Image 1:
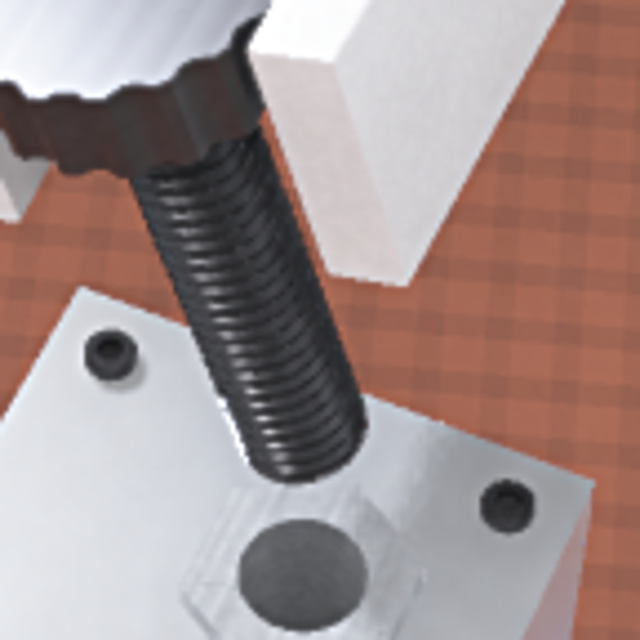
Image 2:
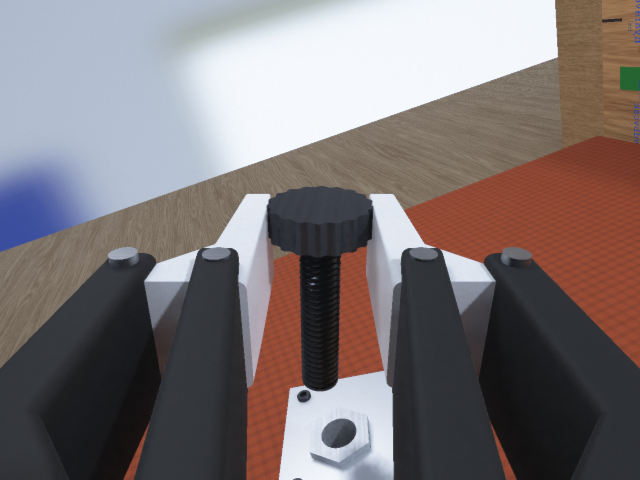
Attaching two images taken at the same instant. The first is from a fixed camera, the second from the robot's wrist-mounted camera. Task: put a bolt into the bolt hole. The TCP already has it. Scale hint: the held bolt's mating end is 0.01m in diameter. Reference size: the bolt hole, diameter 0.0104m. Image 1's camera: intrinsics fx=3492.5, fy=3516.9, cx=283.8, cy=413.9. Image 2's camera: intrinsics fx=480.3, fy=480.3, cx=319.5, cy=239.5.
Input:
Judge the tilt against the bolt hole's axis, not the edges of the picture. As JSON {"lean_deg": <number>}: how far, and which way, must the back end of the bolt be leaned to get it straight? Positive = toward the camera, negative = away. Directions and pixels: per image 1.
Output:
{"lean_deg": 5}
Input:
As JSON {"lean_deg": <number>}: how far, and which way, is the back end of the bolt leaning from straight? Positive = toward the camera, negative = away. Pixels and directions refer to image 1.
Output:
{"lean_deg": -5}
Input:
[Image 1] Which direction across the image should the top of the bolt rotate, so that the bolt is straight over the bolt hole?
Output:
Right
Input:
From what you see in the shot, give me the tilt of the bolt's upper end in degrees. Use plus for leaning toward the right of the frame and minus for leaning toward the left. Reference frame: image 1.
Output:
-15°
